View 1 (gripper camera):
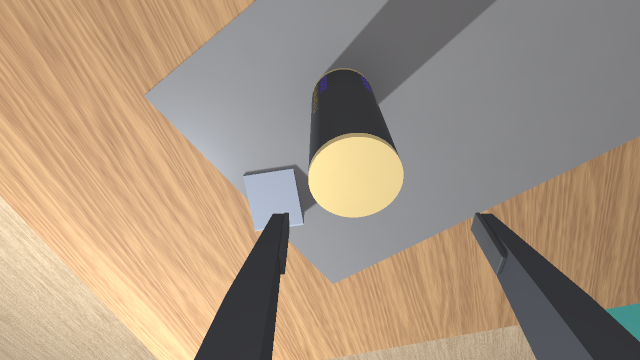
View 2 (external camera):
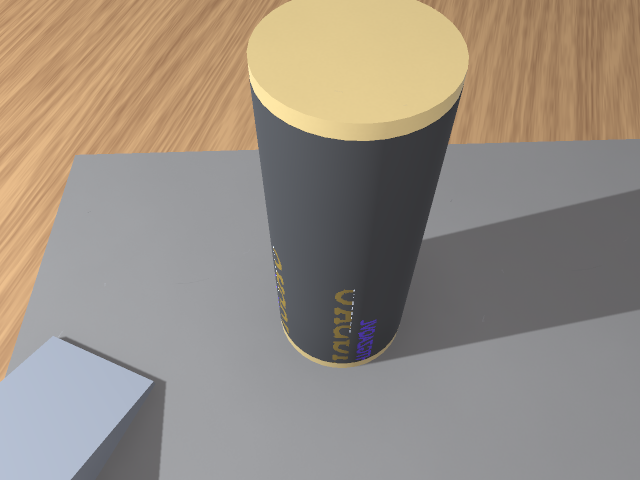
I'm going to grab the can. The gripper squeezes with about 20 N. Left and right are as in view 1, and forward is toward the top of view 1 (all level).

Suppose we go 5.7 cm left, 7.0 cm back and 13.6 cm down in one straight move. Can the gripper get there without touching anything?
Yes
